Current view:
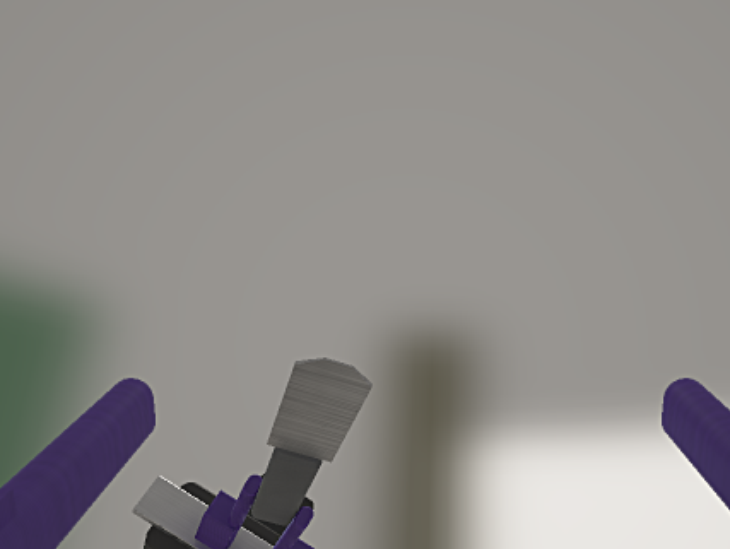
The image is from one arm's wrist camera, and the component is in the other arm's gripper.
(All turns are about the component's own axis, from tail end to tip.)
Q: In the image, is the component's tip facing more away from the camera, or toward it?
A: toward
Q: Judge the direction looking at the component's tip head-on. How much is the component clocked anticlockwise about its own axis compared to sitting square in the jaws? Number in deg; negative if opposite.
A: 17
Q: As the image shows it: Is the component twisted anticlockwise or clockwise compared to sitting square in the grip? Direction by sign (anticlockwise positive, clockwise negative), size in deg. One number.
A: 17
